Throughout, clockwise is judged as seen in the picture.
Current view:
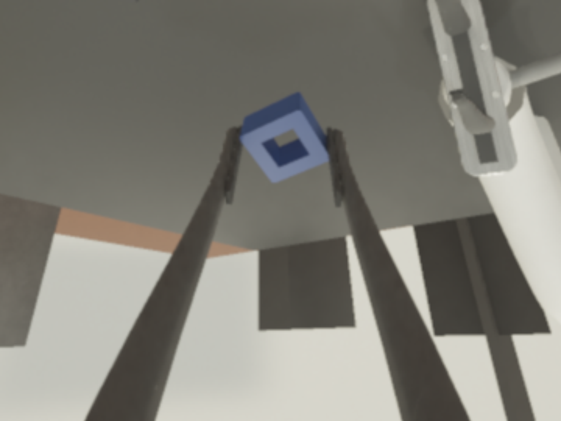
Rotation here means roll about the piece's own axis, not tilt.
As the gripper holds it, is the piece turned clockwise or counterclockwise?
counterclockwise

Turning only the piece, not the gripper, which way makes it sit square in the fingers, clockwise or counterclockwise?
clockwise
